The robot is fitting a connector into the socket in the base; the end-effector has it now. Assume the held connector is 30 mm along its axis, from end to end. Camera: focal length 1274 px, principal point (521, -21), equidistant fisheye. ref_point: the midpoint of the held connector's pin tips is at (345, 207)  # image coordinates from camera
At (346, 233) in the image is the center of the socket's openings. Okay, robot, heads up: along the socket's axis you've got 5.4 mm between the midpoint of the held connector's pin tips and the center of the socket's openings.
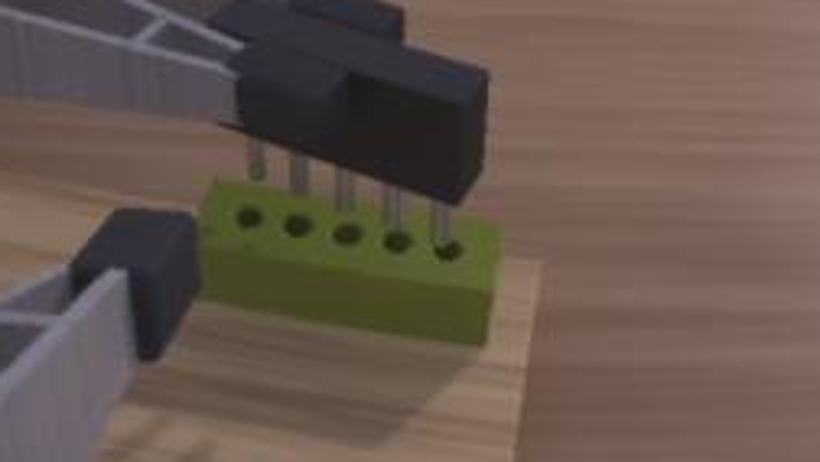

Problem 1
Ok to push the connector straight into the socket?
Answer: No. Turn the connector 15.7° counterclockwise, as seen from its top. Then guide it straight in.
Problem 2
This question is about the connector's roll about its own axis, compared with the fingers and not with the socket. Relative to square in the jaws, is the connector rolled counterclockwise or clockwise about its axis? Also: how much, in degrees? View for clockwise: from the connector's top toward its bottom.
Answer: 0.0°
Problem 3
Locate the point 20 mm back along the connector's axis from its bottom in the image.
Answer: (343, 105)
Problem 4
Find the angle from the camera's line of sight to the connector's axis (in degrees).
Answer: 47.7
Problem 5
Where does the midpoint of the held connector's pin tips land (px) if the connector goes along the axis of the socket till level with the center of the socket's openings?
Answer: (345, 232)
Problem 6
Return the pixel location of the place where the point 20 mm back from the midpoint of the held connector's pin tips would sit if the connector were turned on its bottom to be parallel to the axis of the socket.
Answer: (346, 105)
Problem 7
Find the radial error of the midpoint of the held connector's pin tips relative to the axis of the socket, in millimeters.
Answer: 0.1
